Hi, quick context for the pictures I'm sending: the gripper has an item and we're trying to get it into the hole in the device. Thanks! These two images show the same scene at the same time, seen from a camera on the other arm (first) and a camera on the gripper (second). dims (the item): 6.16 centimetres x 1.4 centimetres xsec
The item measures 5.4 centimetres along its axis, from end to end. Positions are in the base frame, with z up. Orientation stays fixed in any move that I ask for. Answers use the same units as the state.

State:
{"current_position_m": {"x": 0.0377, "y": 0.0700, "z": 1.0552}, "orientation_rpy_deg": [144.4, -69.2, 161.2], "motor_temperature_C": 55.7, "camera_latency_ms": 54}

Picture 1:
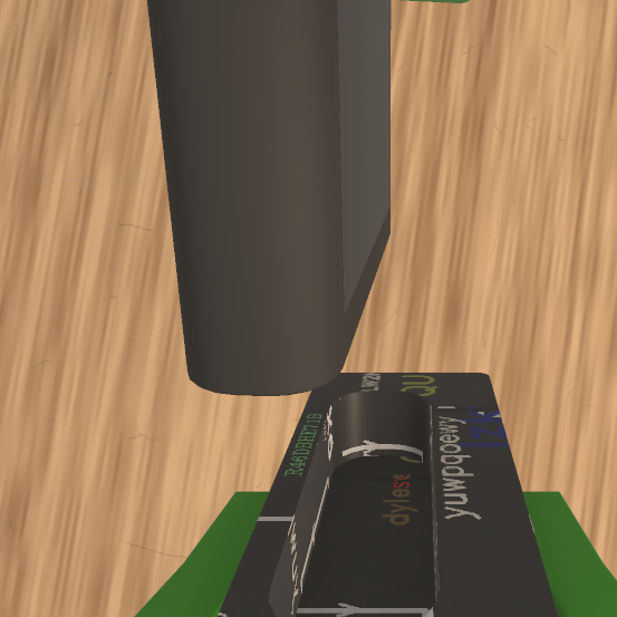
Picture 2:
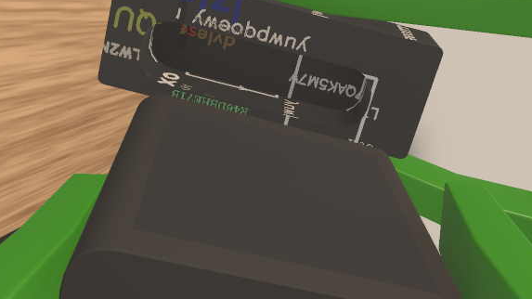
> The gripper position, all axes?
{"x": 0.0377, "y": 0.0700, "z": 1.0552}
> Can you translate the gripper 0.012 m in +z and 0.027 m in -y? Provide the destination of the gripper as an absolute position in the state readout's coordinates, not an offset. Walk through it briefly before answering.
Now at {"x": 0.0377, "y": 0.0700, "z": 1.0552}
Move by {"x": 0.0000, "y": -0.0270, "z": 0.0120}
x: 0.0377 + 0.0000 = 0.0377
y: 0.0700 - 0.0270 = 0.0430
z: 1.0552 + 0.0120 = 1.0672
Answer: {"x": 0.0377, "y": 0.0430, "z": 1.0672}
